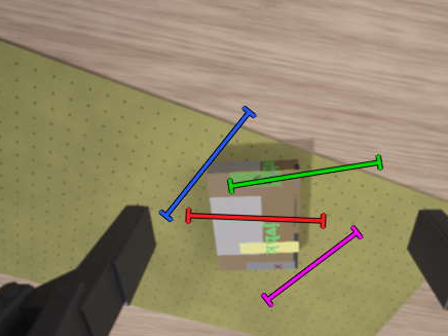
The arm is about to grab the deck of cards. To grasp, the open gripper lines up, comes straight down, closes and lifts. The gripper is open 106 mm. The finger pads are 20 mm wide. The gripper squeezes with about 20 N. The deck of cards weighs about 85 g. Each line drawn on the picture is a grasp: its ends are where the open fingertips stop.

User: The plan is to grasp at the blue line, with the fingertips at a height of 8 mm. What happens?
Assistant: A finger catches its edge, and pushes it aside.
